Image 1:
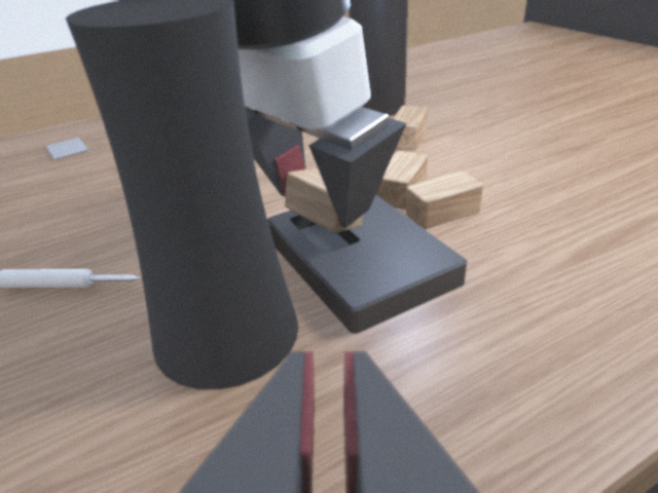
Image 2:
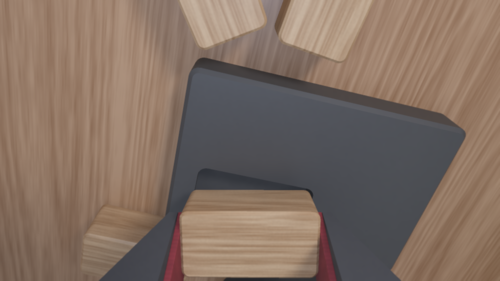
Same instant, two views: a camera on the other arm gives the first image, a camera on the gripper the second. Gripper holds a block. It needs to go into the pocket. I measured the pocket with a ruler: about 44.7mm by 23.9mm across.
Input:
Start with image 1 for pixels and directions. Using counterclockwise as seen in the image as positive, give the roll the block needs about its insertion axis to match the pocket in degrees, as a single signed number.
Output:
-13
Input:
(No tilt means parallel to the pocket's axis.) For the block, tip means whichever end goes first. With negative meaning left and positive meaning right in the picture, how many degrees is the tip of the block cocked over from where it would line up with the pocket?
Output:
-10°
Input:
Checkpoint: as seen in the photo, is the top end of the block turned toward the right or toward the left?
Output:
right
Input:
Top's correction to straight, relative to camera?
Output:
10° toward the camera.
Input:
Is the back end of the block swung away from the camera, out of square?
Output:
Yes
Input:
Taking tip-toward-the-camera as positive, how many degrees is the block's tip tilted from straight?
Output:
10 degrees
